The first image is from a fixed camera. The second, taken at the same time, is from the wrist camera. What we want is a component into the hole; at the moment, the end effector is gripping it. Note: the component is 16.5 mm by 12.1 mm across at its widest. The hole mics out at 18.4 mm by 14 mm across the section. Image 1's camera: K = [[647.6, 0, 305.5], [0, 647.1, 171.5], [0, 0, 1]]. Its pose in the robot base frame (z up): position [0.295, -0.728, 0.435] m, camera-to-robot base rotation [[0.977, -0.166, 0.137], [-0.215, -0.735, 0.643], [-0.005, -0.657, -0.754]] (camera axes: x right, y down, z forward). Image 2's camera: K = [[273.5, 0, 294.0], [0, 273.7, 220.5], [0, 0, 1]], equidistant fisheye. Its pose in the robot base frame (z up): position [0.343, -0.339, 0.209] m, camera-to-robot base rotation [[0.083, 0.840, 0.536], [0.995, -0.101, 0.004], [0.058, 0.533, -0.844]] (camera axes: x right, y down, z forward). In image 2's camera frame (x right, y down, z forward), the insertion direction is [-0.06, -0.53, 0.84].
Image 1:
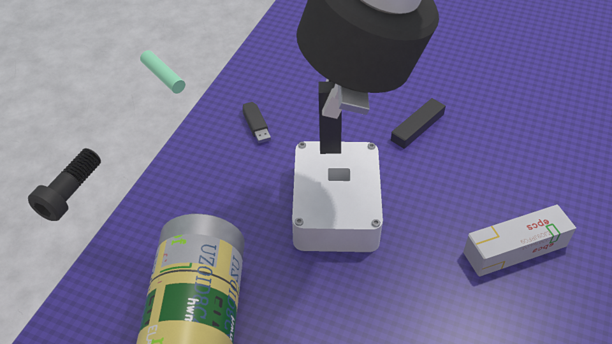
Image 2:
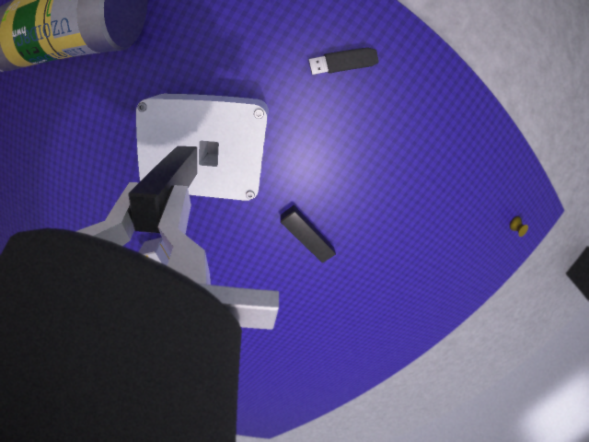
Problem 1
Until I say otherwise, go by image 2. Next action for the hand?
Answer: Move the component 3.2 mm right and 8.5 mm down in the image. Then push it straight in.

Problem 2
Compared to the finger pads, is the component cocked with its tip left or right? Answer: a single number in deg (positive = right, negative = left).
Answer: -2

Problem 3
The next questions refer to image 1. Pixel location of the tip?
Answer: (330, 149)

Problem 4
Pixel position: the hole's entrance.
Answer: (339, 174)

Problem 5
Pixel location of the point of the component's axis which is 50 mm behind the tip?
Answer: (330, 100)

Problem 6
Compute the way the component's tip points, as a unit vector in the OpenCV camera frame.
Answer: [0.03, 0.68, 0.74]

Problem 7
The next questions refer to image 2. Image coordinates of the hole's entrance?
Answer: (208, 153)

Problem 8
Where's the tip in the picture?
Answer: (187, 159)

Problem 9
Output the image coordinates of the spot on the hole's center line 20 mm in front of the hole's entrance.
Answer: (201, 163)

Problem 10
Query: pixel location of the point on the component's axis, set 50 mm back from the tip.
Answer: (156, 198)

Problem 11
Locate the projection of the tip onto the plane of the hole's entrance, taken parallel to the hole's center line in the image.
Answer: (202, 142)

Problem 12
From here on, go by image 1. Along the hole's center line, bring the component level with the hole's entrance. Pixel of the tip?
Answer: (329, 178)

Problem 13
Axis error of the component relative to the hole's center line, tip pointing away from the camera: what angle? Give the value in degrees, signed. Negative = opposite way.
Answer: -1

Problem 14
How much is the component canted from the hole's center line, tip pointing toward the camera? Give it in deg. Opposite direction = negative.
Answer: 1

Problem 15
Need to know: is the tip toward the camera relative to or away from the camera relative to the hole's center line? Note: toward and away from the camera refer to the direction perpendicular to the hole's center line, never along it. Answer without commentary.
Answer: toward

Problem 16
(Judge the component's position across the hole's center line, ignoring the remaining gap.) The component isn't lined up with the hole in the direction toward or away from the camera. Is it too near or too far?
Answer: Too near

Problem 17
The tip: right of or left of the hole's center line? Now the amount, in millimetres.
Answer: left, 7.7 mm

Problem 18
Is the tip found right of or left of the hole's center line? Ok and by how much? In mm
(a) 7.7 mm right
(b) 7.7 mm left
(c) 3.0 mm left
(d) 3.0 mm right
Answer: b
